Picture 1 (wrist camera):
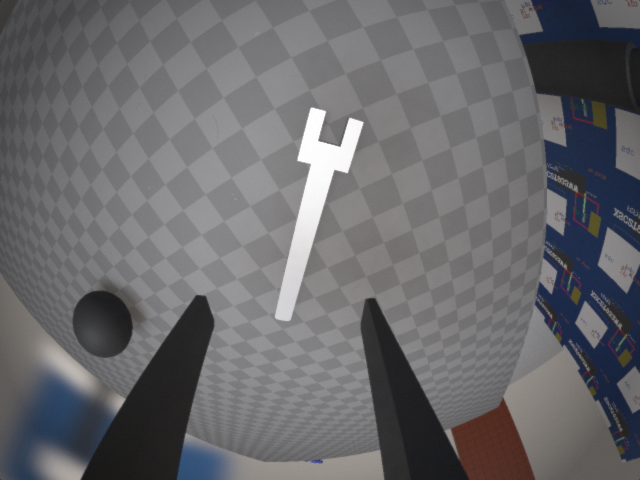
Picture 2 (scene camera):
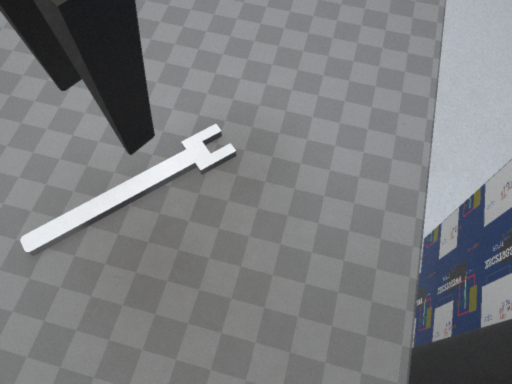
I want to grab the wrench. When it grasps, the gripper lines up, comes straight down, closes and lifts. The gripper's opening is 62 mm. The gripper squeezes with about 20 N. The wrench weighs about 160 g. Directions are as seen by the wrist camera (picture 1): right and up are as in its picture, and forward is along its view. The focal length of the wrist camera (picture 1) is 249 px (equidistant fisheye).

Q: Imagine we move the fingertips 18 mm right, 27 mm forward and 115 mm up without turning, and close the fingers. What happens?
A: The fingers miss it, and close on air.

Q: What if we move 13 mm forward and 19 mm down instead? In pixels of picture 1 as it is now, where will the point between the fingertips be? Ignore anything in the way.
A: (289, 342)

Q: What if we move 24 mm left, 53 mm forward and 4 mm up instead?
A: (257, 279)
